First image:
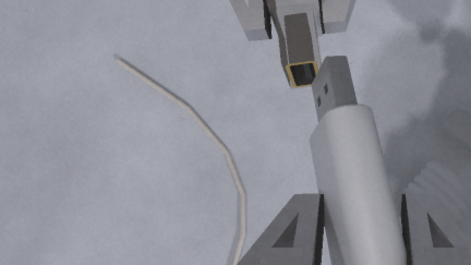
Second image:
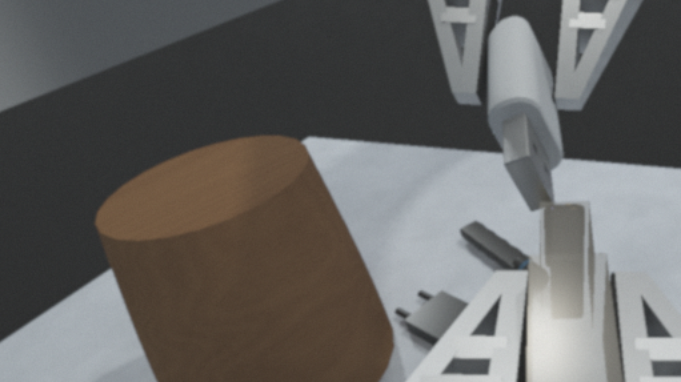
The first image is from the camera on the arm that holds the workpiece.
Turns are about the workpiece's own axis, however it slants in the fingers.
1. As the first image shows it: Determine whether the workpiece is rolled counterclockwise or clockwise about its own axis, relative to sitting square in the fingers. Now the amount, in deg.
Clockwise, 19°

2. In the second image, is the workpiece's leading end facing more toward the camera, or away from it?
Toward
